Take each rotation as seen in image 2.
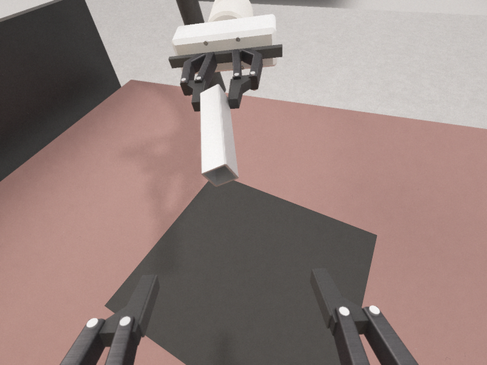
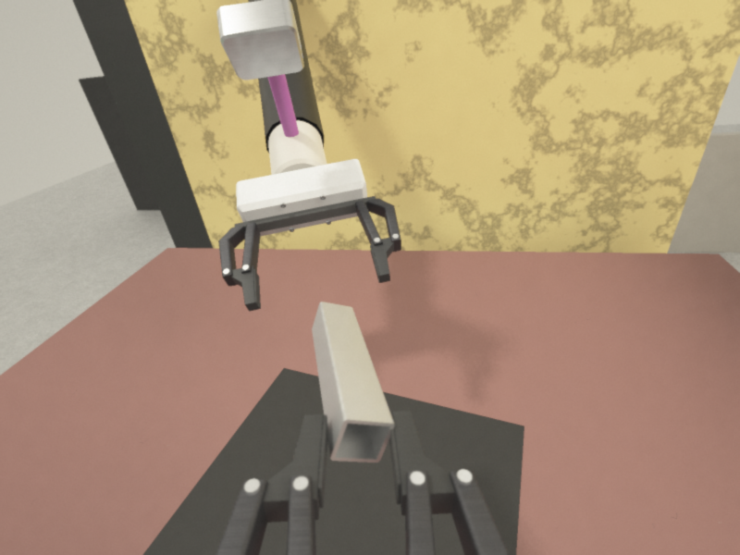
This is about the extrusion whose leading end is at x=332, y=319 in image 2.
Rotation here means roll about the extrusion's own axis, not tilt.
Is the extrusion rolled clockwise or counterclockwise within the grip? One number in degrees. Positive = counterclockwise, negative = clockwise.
-18

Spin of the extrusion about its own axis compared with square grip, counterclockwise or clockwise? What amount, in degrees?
18 deg clockwise

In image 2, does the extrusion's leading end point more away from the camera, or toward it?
away
